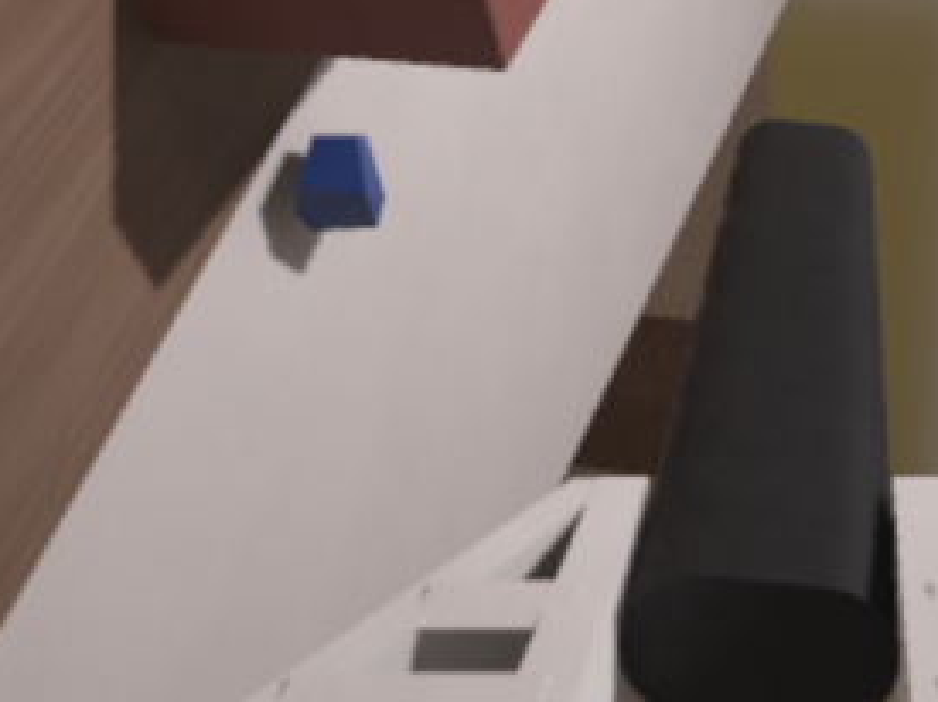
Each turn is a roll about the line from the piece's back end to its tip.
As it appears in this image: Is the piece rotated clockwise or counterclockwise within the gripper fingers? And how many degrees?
clockwise, 7°

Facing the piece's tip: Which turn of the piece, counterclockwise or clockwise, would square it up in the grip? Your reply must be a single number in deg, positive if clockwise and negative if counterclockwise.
7
